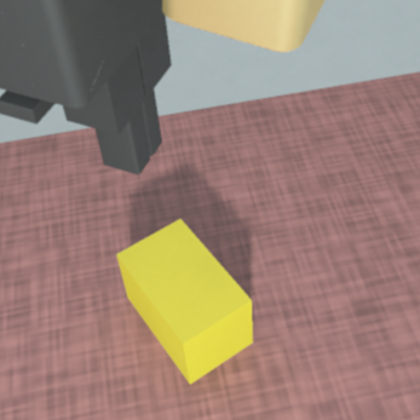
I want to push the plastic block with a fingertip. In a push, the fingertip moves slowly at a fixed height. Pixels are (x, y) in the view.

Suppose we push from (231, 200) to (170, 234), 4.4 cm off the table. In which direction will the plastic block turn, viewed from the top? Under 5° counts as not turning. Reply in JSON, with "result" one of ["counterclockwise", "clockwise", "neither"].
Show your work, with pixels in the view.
In the view, it goes mostly left.
The center of mass is at (185, 298). Projected to the push's height, it's at (182, 282).
The push's line passes above the center of mass.
Pushing left, above the center of mass, turns it counterclockwise.
Answer: {"result": "counterclockwise"}
